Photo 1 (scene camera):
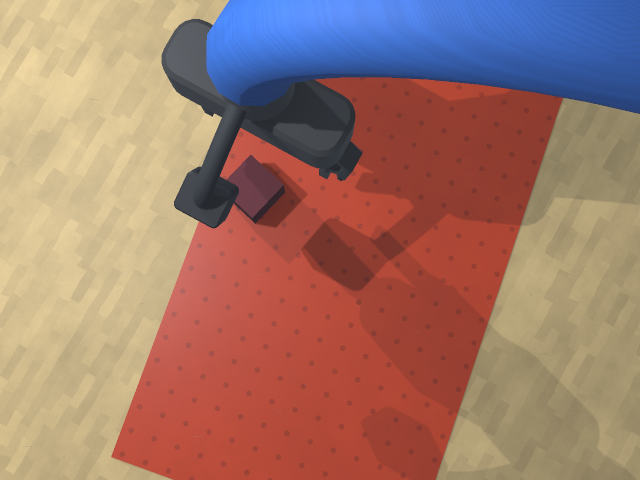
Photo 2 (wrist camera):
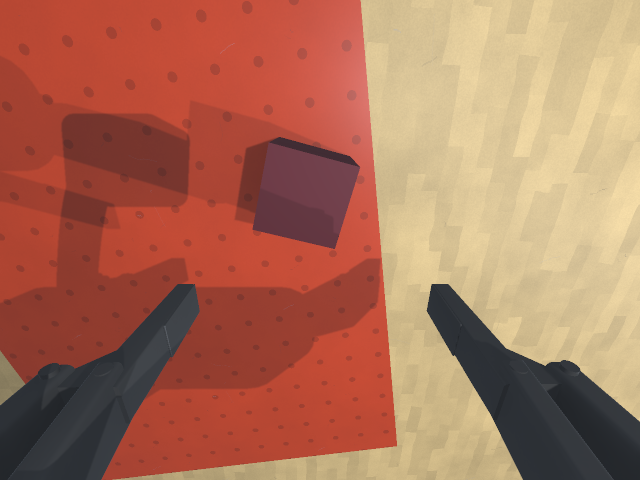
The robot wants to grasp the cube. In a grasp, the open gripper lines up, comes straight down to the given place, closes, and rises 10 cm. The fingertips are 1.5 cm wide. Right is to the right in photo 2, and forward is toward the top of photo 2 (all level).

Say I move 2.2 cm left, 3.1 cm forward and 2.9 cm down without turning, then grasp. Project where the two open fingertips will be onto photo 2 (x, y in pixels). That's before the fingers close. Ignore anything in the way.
(165, 214) and (374, 215)

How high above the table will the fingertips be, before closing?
2.6 cm

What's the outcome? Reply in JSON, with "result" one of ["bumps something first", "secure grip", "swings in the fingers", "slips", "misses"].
{"result": "secure grip"}

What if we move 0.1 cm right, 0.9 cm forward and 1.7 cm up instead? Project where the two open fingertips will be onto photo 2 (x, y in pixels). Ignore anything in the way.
(181, 302) and (450, 301)

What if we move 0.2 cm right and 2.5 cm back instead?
(209, 340) and (425, 339)

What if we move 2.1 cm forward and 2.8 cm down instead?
(211, 233) and (415, 234)

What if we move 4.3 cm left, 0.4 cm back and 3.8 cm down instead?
(149, 266) and (332, 267)

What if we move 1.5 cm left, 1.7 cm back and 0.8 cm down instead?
(178, 318) and (389, 317)

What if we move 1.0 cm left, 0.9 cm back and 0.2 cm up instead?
(175, 317) and (405, 316)

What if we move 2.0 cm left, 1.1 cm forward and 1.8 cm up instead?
(123, 301) and (398, 300)

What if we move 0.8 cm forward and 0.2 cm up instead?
(193, 283) and (433, 283)
